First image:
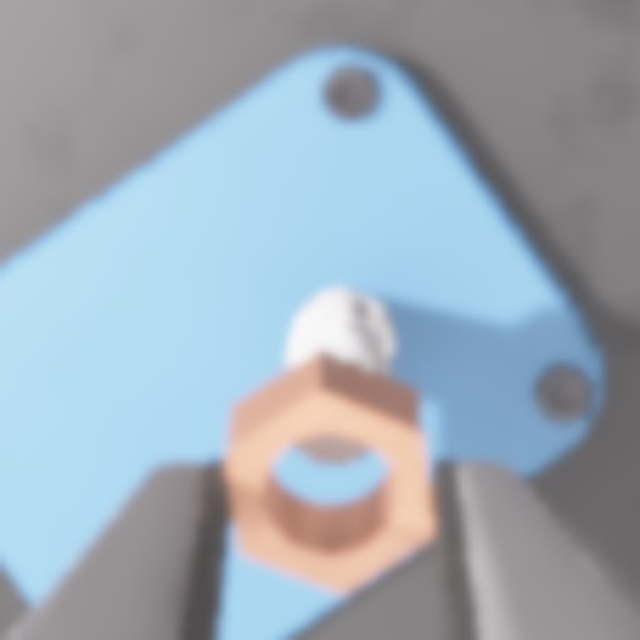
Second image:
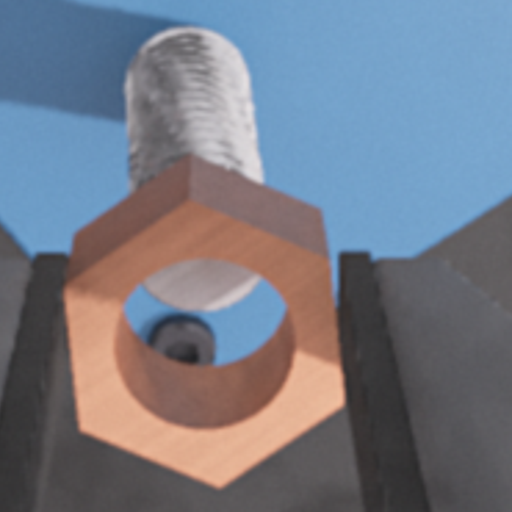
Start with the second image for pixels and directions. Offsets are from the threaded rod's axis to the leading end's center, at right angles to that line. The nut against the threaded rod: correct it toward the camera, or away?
away
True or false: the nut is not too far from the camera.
True
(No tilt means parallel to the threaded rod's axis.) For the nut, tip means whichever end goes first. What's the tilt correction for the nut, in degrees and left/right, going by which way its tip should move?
2° left
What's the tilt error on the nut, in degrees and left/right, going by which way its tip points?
2° right
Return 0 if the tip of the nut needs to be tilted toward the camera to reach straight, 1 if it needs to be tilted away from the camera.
0
